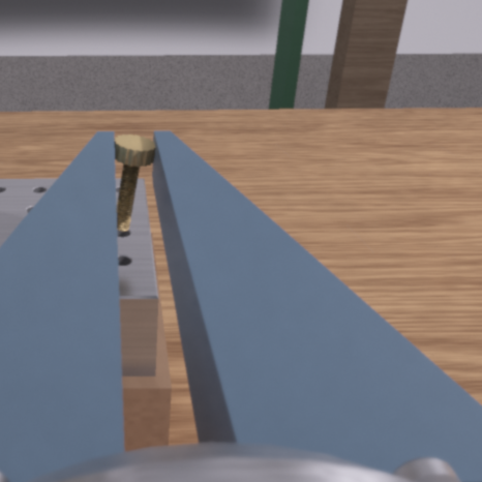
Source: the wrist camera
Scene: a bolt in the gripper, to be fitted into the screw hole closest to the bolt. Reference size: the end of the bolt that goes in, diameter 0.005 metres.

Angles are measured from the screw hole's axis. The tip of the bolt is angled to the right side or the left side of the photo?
It is angled to the left side.
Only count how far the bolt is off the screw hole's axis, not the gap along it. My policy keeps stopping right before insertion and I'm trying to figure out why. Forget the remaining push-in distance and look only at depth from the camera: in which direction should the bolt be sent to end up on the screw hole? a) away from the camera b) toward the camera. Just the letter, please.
b
